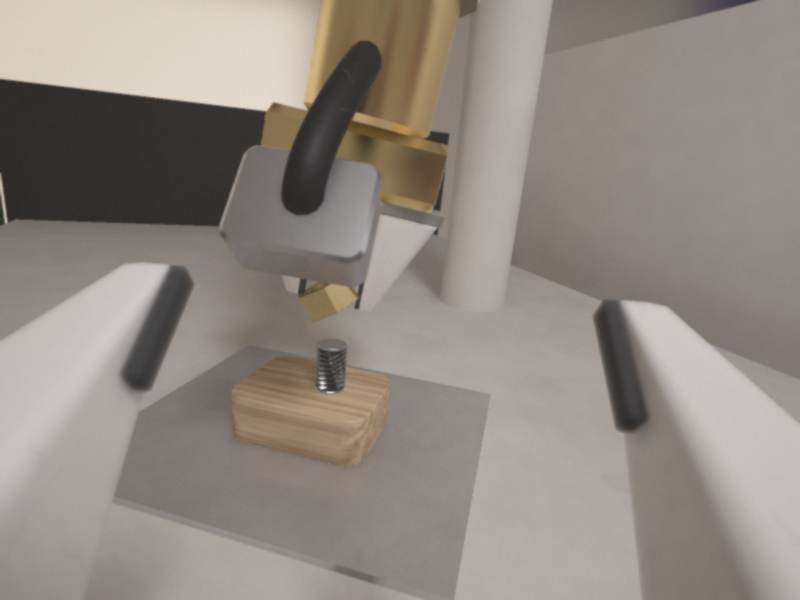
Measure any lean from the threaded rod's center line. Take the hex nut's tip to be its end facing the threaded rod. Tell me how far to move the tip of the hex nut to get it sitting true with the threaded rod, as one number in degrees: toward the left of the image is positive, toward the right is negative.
29.8°
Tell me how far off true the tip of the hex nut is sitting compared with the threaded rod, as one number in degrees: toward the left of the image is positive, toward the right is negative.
-29.8°
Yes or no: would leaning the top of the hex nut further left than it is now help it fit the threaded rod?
no
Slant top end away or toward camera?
toward
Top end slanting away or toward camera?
away
